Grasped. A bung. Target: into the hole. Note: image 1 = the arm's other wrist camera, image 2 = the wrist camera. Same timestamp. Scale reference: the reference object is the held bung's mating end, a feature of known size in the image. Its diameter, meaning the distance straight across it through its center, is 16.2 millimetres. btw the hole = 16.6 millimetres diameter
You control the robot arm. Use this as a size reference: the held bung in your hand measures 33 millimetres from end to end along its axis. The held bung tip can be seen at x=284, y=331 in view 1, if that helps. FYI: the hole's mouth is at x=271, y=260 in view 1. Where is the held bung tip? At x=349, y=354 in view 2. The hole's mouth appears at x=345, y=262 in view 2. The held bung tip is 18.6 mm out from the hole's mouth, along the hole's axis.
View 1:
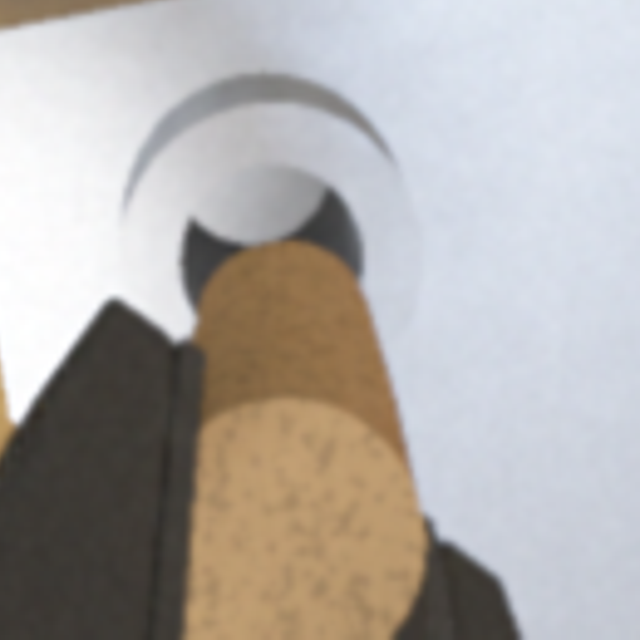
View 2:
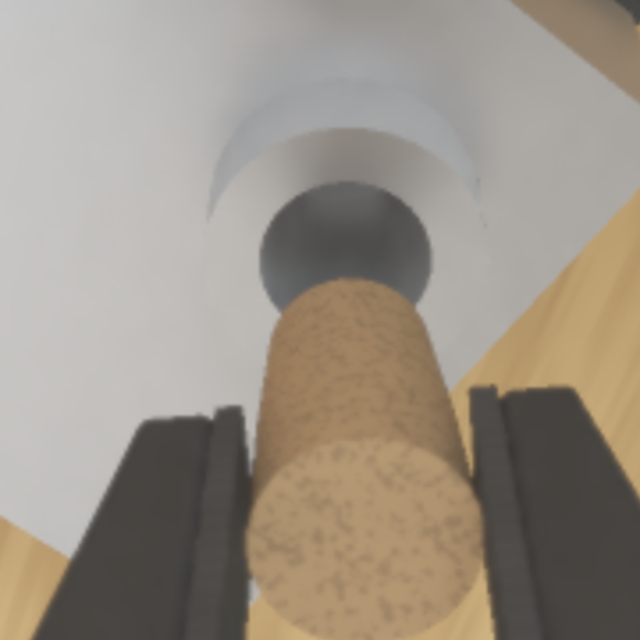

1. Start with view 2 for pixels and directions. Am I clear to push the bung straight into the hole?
No. Swing the bung's rear end 4 degrees further from the camera, pivoting on its tip. Then guide it straight in.
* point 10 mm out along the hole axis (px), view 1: x=278, y=297
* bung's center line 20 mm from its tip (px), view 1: x=285, y=444
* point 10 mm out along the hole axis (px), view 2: x=346, y=310
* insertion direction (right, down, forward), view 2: [0.02, -0.54, 0.84]
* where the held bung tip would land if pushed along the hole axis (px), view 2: x=347, y=262
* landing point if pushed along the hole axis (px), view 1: x=270, y=259
